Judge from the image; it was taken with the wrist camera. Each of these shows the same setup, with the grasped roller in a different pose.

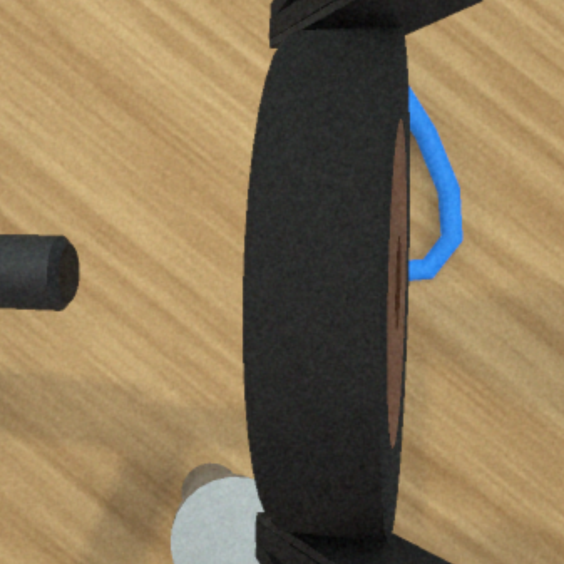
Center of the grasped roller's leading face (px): (289, 279)
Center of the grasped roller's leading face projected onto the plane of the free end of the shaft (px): (69, 273)
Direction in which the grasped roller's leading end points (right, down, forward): [-0.95, -0.02, 0.32]

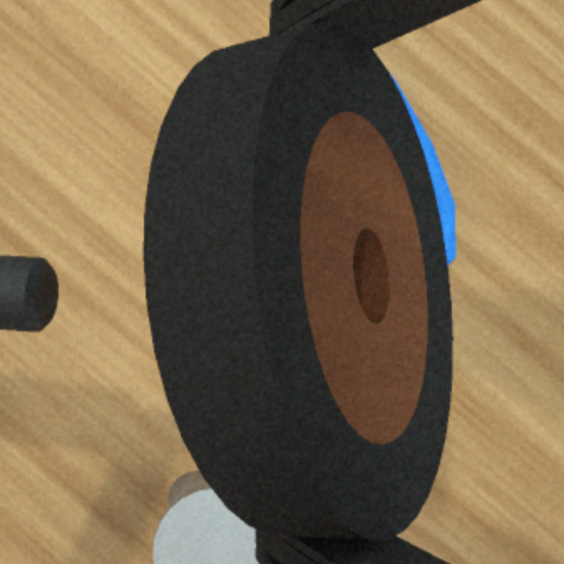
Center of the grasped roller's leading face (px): (272, 286)
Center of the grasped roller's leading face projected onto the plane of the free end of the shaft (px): (50, 272)
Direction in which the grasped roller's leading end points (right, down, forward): [-0.81, 0.11, 0.57]

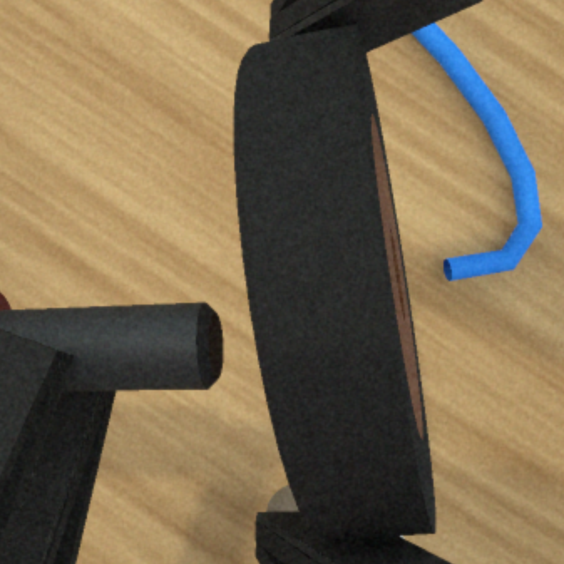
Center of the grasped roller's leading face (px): (290, 289)
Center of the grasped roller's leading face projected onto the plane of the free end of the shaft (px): (231, 291)
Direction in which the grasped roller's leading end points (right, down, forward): [-0.94, 0.15, 0.31]

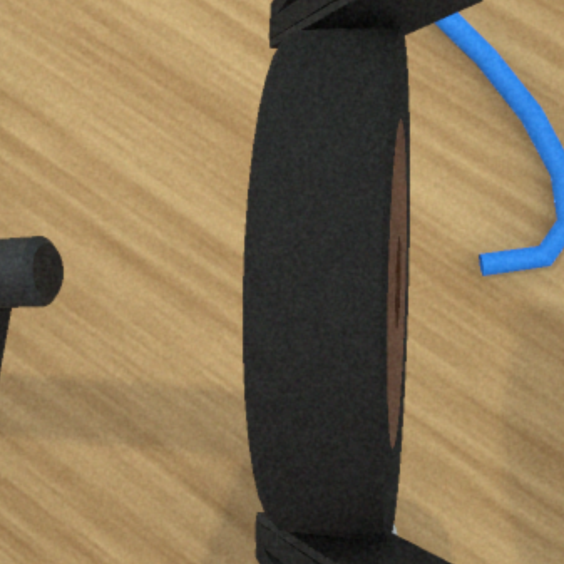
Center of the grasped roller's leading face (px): (289, 279)
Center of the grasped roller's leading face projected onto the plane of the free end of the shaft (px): (49, 289)
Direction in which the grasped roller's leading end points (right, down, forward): [-0.95, -0.02, 0.32]

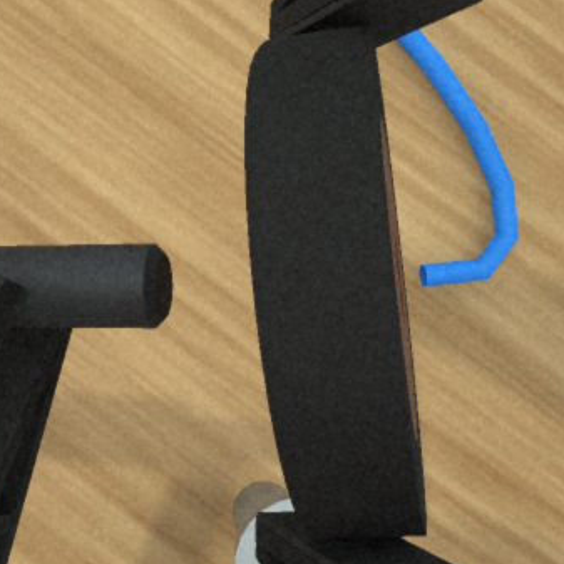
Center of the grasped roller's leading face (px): (290, 287)
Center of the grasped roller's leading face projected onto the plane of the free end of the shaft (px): (184, 287)
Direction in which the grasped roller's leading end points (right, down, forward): [-0.95, 0.11, 0.29]

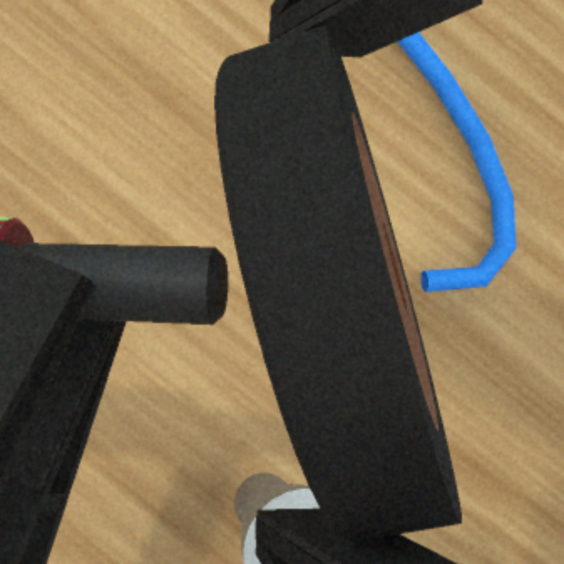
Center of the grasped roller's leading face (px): (290, 294)
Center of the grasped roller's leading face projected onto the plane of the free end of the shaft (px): (218, 292)
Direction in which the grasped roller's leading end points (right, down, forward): [-0.92, 0.25, 0.30]

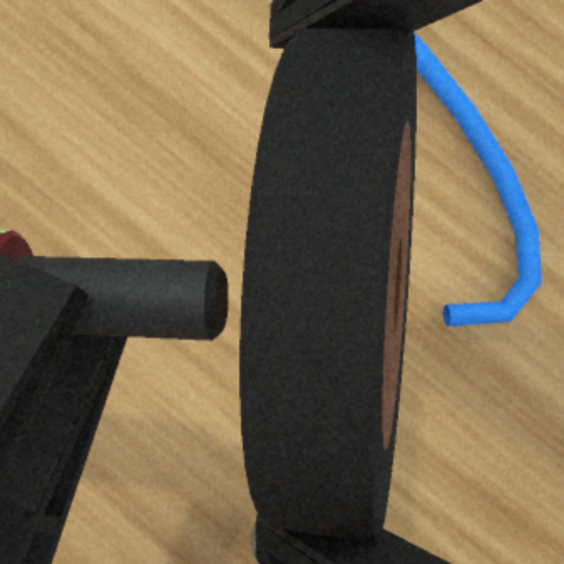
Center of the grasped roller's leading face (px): (289, 277)
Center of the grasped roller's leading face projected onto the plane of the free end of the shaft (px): (224, 275)
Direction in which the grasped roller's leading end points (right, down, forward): [-0.94, -0.06, 0.32]

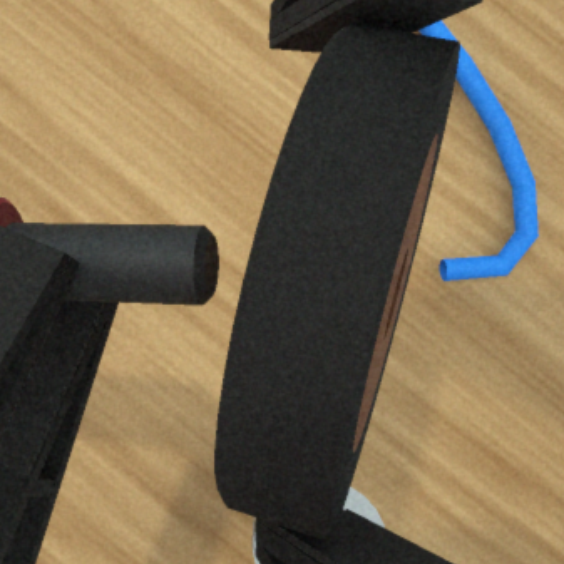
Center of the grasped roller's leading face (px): (290, 267)
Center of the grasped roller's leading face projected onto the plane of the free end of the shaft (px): (214, 265)
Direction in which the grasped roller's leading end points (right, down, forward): [-0.92, -0.24, 0.31]
